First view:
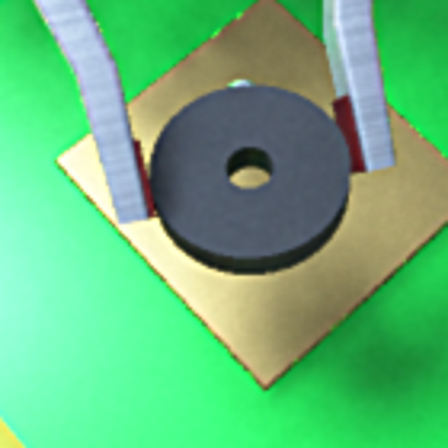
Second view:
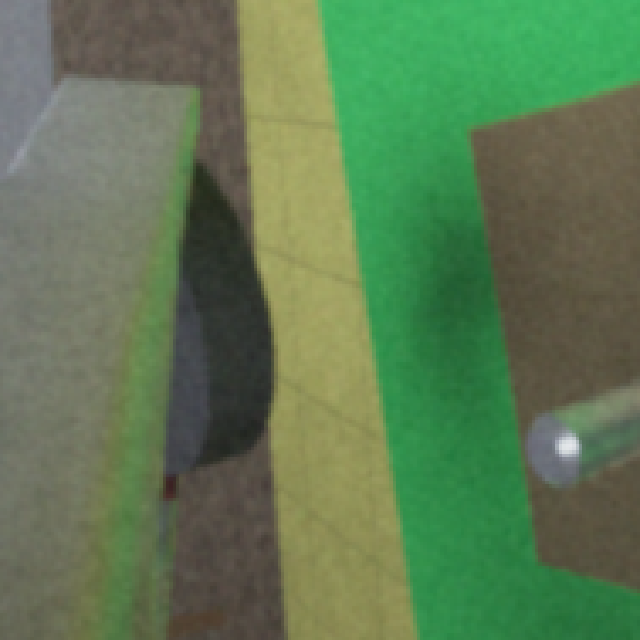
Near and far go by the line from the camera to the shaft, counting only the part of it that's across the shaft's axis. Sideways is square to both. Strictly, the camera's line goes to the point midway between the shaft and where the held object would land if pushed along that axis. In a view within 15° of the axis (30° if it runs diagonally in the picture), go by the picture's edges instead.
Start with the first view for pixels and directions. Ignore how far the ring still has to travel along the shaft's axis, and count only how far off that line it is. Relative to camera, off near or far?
Near
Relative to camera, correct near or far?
Far
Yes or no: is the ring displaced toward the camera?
Yes
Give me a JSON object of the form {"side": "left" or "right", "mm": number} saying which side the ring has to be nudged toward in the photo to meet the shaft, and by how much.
{"side": "left", "mm": 1}
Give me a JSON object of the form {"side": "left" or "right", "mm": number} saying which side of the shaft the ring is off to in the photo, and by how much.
{"side": "right", "mm": 1}
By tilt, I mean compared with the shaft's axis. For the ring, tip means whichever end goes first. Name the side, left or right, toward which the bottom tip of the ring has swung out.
right
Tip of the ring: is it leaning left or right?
Right.
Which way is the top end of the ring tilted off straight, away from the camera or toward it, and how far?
Away from the camera, 8 degrees
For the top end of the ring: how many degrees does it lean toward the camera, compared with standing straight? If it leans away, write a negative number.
-8°
